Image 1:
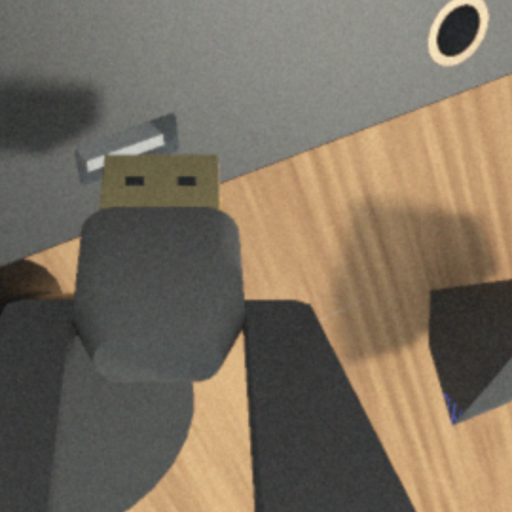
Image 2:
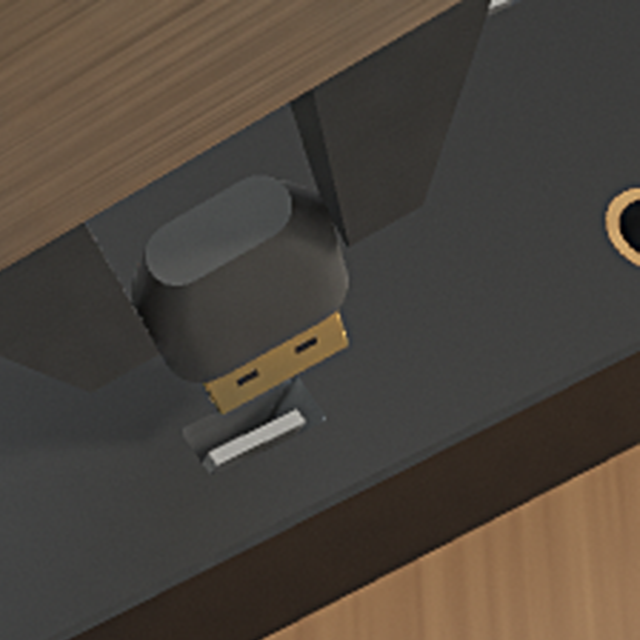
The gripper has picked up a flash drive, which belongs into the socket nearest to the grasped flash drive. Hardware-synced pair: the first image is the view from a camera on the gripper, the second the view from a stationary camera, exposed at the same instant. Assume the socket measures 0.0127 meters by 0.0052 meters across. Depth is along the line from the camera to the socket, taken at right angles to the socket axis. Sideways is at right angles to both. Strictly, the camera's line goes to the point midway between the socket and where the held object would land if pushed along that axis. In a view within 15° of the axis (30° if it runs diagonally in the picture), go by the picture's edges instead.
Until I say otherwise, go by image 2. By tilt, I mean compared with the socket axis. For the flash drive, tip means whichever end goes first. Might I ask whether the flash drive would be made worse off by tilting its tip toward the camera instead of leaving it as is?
No
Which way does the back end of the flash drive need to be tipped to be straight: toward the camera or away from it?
The back end needs to be tipped away from the camera.
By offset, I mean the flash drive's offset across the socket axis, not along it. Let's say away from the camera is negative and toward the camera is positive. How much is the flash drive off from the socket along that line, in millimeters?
-1 mm
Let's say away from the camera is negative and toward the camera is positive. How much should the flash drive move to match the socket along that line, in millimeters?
+1 mm
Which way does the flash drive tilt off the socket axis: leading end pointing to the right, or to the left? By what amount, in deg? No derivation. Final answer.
Right, 15°
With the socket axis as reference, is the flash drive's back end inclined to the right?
No
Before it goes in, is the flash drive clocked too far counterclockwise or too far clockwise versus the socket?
clockwise
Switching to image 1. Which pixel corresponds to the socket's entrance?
[128, 149]
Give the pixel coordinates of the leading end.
[161, 171]
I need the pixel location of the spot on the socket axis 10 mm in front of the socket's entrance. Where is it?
[169, 189]
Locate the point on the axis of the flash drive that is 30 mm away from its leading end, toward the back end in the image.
[158, 349]
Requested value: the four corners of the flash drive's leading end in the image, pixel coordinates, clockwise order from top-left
[104, 152], [218, 152], [217, 189], [105, 189]
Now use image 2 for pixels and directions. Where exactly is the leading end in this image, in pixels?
[272, 359]
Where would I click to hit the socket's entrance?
[254, 424]
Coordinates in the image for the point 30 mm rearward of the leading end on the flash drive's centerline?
[221, 237]
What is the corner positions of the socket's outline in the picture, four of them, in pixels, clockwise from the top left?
[179, 430], [295, 373], [328, 419], [211, 476]
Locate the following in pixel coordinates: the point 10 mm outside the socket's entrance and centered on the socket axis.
[289, 367]
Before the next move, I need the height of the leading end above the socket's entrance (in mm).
9 mm
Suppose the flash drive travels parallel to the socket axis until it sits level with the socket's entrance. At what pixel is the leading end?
[242, 410]
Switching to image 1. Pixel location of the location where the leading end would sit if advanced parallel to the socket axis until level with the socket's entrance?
[125, 136]
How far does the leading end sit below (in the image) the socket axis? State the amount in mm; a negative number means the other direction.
-1
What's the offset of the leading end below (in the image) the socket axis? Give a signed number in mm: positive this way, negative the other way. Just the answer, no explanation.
-1
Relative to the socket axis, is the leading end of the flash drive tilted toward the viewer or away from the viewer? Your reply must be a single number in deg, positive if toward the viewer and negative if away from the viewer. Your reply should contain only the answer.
-17
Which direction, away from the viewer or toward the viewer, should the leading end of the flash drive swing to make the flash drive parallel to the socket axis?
Toward
